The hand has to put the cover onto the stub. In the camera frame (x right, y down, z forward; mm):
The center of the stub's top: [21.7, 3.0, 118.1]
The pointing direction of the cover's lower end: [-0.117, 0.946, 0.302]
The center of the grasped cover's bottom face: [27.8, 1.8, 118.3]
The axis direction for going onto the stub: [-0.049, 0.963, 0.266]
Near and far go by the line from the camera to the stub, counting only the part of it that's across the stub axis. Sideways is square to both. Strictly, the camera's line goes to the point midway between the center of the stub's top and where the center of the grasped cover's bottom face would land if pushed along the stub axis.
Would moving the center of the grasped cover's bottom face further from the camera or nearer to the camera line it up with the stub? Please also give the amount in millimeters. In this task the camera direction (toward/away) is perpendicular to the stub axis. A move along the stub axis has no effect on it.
Nearer, 1.8 mm

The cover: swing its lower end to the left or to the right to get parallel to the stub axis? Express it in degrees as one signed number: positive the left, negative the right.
-4

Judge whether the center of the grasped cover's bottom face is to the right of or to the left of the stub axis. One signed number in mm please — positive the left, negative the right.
-5.9

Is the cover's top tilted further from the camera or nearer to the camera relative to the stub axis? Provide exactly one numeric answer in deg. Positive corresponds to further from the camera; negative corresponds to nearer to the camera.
-1
